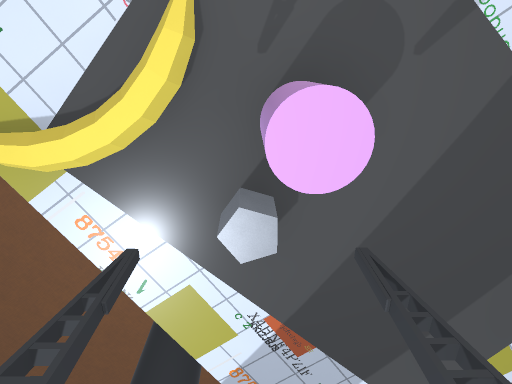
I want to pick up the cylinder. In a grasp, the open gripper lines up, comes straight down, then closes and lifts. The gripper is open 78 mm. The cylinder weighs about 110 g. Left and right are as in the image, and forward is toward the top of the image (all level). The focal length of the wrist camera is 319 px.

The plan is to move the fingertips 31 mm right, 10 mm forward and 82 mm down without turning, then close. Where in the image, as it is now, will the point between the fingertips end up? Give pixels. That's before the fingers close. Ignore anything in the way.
(300, 163)

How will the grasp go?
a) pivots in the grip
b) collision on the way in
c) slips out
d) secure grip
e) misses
c

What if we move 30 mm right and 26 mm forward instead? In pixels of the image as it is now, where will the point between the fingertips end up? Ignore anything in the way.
(336, 185)

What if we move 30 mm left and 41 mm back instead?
(174, 341)

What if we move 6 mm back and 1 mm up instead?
(248, 268)

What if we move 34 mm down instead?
(247, 213)
